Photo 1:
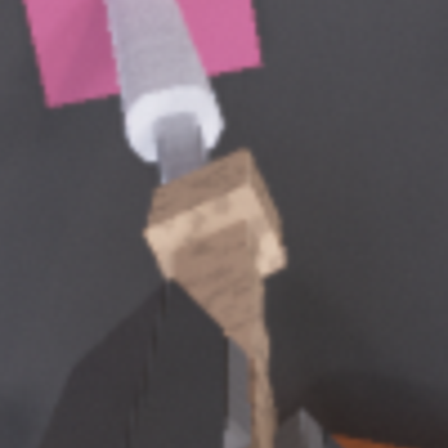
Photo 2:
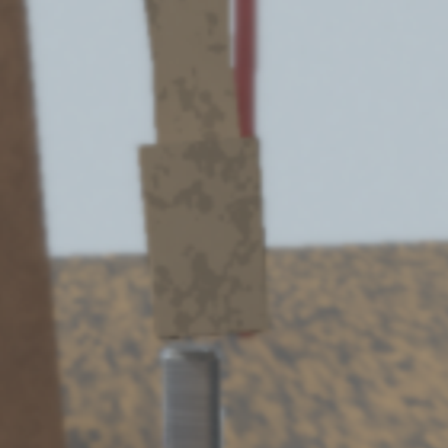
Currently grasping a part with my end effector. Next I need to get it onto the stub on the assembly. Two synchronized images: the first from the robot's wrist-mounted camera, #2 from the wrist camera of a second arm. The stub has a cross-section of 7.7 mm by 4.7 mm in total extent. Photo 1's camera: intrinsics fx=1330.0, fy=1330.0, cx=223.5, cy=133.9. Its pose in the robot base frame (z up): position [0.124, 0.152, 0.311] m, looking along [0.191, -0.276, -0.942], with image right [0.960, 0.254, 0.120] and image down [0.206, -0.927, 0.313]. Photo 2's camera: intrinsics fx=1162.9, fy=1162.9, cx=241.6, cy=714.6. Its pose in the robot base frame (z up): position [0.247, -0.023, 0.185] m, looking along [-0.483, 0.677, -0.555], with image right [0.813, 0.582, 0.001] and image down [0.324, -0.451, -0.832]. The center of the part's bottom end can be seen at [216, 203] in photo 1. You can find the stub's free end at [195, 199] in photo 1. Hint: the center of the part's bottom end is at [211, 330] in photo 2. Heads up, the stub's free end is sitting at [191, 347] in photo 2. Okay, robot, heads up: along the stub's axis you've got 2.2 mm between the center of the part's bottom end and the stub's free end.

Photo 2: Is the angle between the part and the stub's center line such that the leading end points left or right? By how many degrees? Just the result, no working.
Right, 4°
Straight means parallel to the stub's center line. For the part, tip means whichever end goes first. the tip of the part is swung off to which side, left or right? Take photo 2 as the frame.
right
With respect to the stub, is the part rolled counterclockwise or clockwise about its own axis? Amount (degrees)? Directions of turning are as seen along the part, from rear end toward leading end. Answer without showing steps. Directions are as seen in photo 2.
Counterclockwise, 14°
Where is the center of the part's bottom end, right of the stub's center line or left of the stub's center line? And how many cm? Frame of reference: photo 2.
Right, 0.25 cm
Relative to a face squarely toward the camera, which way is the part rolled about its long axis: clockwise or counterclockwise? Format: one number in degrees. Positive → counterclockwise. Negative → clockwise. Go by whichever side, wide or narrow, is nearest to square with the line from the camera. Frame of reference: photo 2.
+1
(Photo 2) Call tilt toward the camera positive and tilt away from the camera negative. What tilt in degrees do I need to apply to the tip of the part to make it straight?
-9°
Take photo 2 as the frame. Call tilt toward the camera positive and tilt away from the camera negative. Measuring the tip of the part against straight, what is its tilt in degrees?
+9°
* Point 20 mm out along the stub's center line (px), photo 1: [211, 259]
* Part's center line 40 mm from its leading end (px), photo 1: [214, 298]
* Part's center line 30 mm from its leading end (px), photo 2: [190, 53]
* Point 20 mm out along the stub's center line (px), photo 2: [187, 172]
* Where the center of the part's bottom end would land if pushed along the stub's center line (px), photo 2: [211, 348]
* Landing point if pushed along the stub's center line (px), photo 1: [214, 198]
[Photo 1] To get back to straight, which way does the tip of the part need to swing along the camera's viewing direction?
Toward the camera
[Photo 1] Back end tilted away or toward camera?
toward
